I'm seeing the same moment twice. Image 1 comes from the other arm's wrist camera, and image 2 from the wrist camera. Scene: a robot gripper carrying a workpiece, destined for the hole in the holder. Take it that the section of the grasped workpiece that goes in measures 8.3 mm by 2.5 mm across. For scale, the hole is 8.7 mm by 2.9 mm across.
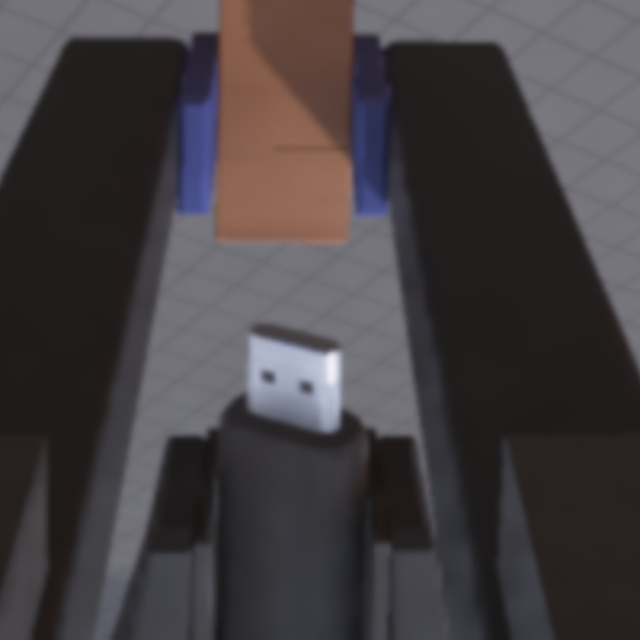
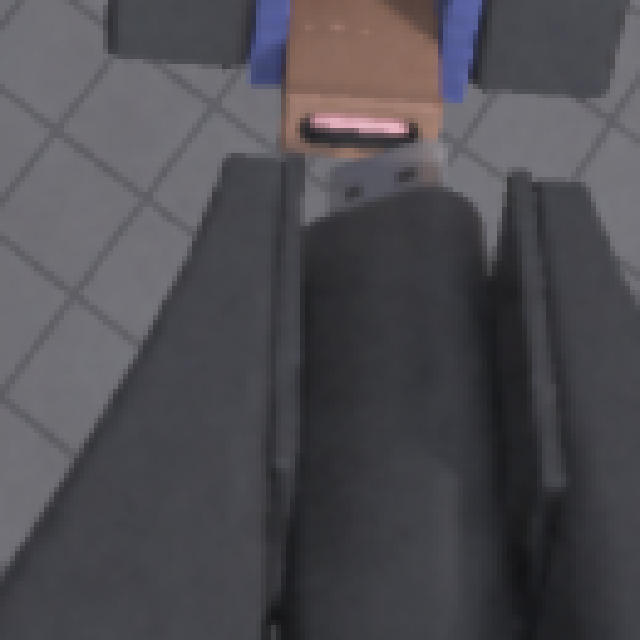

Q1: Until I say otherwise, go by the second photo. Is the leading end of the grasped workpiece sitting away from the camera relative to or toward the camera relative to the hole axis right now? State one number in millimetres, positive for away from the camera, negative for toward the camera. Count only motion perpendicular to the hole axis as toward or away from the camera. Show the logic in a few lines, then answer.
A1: The second photo: tip at [385, 163], hole at [359, 132]
The first photo: tip at [295, 335], hole at [281, 231]
Let g be the gap along the axis, d the offset away from the second photo's camera, and s the offset to the right in the second photo
s ≈ 1.7 mm
In the second photo it looks 2.0 mm out along the axis: 0.64 g + 0.77 d - 0.01 s = 2.0
In the first photo it looks 8.2 mm out along the axis: 0.93 g - 0.38 d + 0.05 s = 8.2
Solving: g = 7.3 mm, d = -3.5 mm
Final answer: -3.5
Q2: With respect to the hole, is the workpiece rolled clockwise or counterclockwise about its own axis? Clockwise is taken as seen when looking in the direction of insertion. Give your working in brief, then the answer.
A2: Across its tip, its midline runs from [328, 181] to [443, 145]
Matched to the hole, that would run from [324, 158] to [446, 169]
So it's rolled about 28° counterclockwise
Final answer: Counterclockwise
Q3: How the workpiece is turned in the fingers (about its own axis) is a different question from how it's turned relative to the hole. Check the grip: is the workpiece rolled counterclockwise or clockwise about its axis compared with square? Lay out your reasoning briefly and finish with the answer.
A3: Across its tip, its midline runs from [328, 181] to [443, 145]
Square in the fingers, that would run from [324, 158] to [446, 169]
So it's rolled about 28° counterclockwise
Final answer: Counterclockwise
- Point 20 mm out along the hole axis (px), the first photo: [276, 458]
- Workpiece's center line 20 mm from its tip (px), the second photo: [391, 398]
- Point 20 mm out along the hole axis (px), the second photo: [361, 348]
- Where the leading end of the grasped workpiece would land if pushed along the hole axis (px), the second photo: [384, 92]
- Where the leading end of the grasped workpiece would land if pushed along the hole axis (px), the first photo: [297, 249]
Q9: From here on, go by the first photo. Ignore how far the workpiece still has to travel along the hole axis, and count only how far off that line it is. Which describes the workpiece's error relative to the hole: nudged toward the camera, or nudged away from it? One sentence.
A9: It's nudged toward the camera.
